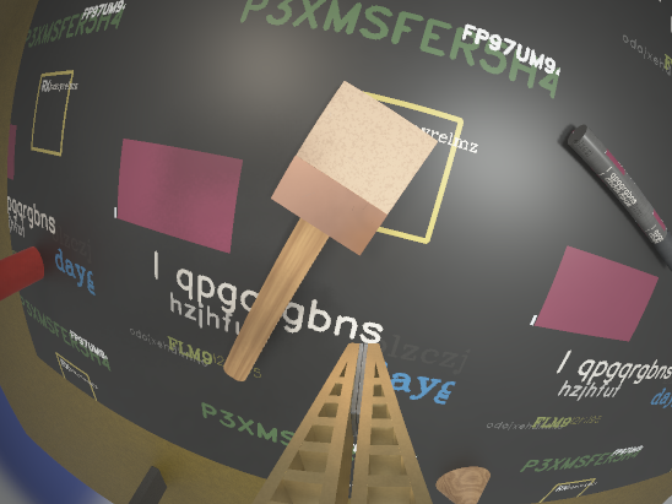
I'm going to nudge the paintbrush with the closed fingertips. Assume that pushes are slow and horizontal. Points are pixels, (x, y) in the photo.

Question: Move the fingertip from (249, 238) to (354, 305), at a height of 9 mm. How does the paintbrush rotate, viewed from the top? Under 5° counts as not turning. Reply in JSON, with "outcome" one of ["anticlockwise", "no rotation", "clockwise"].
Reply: {"outcome": "anticlockwise"}
